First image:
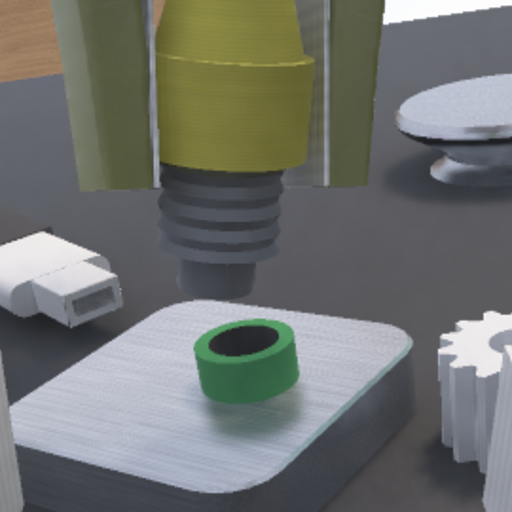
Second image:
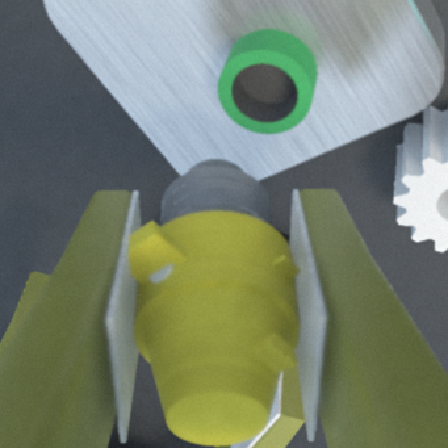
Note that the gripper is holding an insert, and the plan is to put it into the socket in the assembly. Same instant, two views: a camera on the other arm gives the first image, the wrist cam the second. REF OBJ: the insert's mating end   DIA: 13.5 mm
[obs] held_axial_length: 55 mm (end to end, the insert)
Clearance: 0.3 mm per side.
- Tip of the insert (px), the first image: (215, 287)
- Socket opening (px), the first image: (243, 340)
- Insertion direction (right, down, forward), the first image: [0.15, 0.85, 0.51]
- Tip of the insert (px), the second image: (215, 183)
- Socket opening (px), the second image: (264, 94)
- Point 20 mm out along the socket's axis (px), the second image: (246, 151)
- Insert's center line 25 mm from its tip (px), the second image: (216, 274)
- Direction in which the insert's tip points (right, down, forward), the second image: [0.00, -0.73, 0.69]
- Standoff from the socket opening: 0.0166 m
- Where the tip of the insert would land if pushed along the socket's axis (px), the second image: (231, 136)
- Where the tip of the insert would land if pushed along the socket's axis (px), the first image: (230, 371)

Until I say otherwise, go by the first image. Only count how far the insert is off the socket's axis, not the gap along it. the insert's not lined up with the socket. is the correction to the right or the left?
to the right

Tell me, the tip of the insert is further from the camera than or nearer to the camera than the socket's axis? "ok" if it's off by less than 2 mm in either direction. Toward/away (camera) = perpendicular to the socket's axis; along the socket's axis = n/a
Nearer

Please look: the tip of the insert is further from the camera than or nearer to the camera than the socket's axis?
Nearer

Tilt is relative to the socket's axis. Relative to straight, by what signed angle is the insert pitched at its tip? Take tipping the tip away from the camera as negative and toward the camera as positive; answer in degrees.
+2.5°

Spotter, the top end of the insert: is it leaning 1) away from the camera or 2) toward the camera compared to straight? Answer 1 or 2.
1

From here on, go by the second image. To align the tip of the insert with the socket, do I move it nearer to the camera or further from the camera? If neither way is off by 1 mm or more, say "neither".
Nearer

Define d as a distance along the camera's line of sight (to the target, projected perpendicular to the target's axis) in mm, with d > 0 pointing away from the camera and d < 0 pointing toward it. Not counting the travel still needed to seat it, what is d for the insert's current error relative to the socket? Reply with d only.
12.8
